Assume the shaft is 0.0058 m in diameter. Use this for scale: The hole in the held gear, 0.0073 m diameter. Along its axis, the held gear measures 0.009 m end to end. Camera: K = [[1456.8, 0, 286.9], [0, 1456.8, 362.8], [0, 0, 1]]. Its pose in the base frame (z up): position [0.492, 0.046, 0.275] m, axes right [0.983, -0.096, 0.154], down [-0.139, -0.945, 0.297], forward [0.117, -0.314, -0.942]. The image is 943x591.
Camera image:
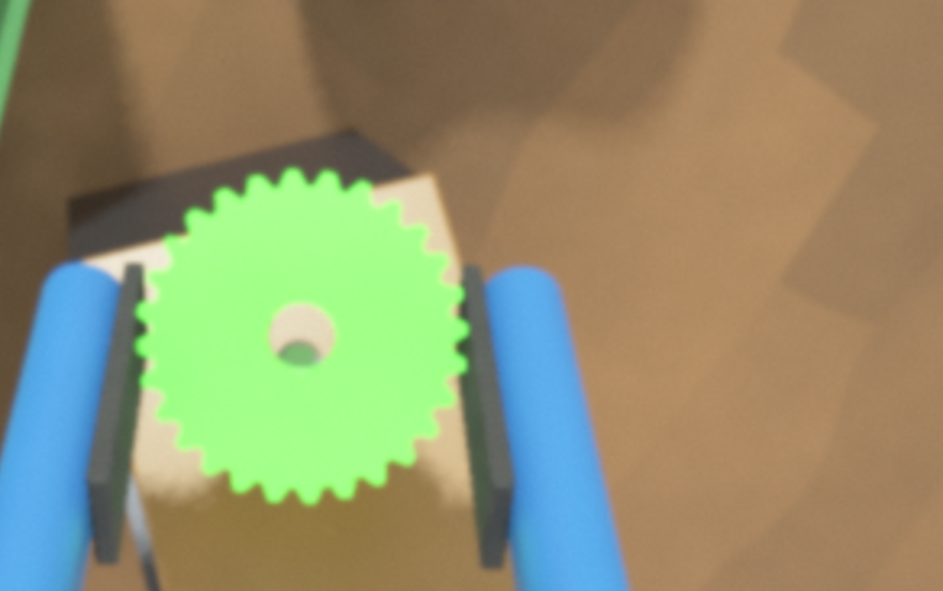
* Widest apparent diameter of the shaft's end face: 33 px
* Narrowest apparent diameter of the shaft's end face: 32 px
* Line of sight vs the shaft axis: 14°
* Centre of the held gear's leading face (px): (302, 335)
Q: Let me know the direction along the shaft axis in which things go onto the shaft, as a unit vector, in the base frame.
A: [0.06, -0.53, -0.85]
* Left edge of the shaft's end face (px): (283, 360)
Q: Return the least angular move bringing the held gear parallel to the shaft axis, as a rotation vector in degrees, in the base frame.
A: [-16, 4, -3]
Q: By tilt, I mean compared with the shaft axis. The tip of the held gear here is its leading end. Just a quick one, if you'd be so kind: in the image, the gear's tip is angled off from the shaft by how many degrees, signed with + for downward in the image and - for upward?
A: -17°
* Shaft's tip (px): (299, 360)
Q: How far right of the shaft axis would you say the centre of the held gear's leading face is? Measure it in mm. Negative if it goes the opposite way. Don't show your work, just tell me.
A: 0.0
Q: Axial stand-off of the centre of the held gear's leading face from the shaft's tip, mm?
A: Unclear when looking along the axis: probably 0 to 19 mm. A side view would help.
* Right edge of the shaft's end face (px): (316, 360)
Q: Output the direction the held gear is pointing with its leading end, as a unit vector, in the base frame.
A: [0.14, -0.27, -0.95]
